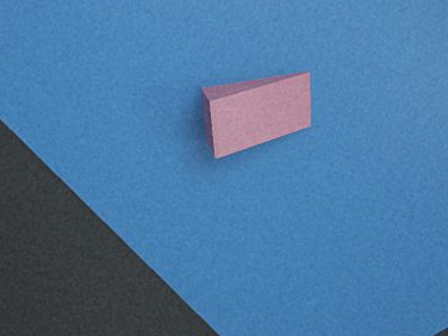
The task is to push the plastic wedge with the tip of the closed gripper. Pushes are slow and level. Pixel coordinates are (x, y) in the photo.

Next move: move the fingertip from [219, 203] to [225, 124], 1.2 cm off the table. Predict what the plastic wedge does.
It slides, and turns clockwise by about 25° (seen from above).

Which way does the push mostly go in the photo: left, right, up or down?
up
